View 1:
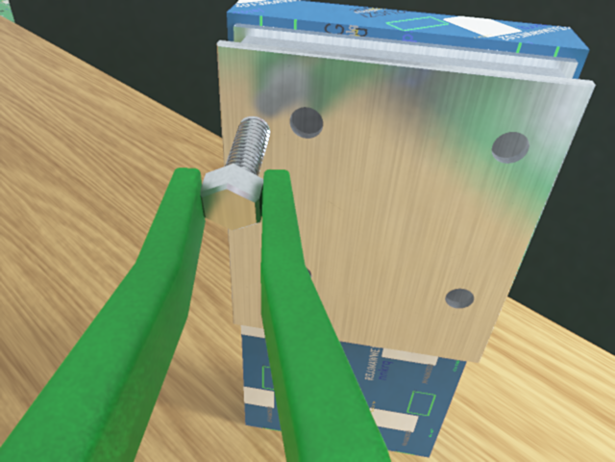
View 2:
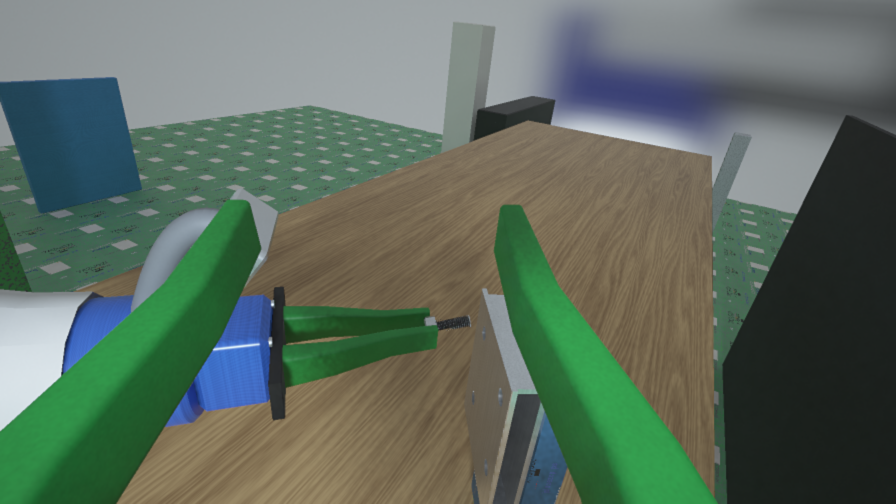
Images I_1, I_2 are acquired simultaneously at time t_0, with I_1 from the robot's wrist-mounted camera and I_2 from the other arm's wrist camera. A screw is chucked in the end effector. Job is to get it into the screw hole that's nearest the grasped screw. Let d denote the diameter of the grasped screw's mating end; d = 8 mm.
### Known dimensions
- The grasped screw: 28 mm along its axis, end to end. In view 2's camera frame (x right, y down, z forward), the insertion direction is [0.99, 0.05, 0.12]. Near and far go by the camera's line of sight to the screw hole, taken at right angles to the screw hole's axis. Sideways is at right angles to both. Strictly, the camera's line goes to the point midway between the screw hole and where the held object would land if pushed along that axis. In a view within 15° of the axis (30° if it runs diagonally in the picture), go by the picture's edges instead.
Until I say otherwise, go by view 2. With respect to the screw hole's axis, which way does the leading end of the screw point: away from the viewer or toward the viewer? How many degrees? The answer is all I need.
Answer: toward, 4°

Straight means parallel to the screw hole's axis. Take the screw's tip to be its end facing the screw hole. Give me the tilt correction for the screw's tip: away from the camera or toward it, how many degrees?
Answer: Away from the camera, 4°

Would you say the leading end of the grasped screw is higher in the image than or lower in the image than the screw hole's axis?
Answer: higher

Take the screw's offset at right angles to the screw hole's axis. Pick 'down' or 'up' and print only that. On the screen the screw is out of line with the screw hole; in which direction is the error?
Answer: up

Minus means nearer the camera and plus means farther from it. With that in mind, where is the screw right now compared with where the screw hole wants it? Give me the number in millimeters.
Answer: +9.1 mm

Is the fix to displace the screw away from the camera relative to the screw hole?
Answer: No
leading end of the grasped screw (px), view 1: (254, 128)
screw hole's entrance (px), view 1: (306, 123)
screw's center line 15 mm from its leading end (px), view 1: (242, 169)
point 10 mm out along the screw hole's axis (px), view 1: (299, 141)
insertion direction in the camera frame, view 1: [0.15, -0.60, 0.79]
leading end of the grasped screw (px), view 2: (469, 320)
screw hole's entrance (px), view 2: (484, 333)
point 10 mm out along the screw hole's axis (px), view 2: (467, 333)
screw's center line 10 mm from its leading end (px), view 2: (453, 323)
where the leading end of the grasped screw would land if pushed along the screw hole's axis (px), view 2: (481, 321)
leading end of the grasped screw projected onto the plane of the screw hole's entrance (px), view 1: (261, 116)
